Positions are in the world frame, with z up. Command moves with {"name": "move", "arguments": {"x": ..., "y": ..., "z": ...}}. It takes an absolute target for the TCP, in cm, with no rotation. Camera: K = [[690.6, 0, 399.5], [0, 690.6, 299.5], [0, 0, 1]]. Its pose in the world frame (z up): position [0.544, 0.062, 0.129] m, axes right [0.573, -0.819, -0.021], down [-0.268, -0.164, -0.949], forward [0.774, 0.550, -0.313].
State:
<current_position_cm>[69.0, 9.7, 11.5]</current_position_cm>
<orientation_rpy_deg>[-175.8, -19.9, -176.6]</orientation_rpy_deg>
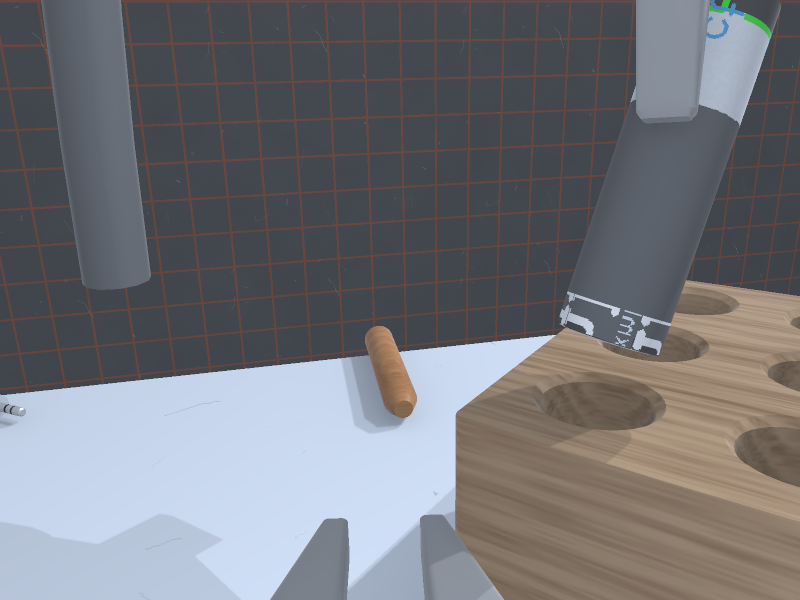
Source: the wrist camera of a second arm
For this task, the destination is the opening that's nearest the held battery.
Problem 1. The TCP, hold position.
{"name": "move", "arguments": {"x": 69.0, "y": 9.7, "z": 11.5}}
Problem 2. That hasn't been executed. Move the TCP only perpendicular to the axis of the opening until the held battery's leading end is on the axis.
{"name": "move", "arguments": {"x": 68.6, "y": 9.7, "z": 11.5}}
